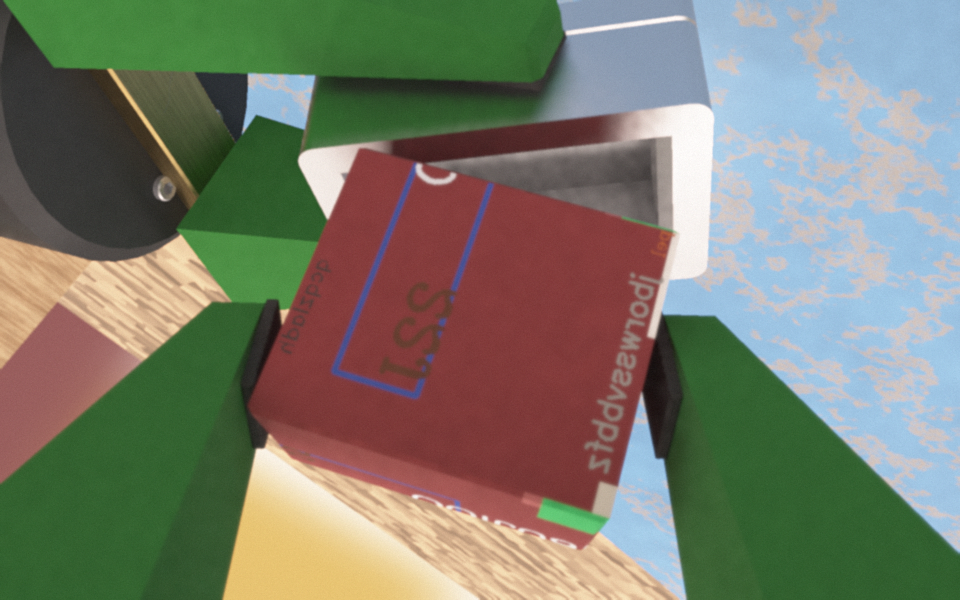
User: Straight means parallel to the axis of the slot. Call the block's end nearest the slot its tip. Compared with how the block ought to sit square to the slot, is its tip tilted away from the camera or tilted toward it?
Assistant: Toward it
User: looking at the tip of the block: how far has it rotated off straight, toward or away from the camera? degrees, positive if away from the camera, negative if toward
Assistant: -10°
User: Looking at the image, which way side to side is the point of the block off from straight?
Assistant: Right
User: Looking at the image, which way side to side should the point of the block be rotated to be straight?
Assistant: Left
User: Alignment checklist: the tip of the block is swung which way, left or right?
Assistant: right
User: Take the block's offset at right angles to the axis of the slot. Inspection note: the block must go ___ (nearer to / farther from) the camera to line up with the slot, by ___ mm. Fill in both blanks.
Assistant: Farther from, 8.7 mm
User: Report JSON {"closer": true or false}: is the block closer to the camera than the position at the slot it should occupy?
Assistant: {"closer": true}
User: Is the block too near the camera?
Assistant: Yes
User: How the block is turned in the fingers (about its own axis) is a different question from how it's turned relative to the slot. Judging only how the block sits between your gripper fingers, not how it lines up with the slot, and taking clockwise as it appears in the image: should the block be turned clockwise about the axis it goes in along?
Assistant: Yes
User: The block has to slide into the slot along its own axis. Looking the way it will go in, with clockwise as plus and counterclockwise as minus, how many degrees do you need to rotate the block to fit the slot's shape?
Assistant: -13°
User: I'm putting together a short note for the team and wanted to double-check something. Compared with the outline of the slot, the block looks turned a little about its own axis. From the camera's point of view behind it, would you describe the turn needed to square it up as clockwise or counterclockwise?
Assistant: Counterclockwise
